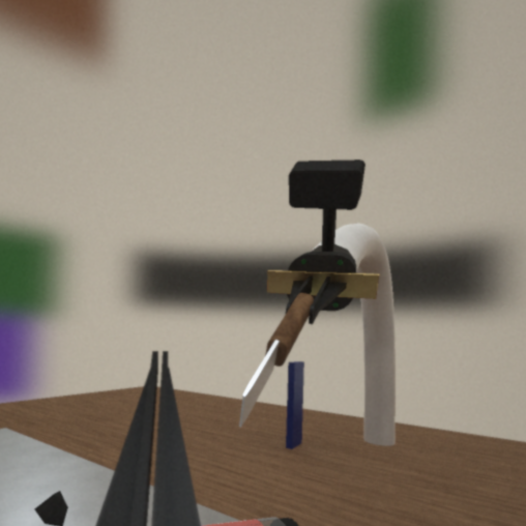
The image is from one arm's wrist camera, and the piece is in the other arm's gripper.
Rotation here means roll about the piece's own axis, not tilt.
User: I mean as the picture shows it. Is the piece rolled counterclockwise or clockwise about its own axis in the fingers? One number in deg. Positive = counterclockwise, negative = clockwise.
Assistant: -9
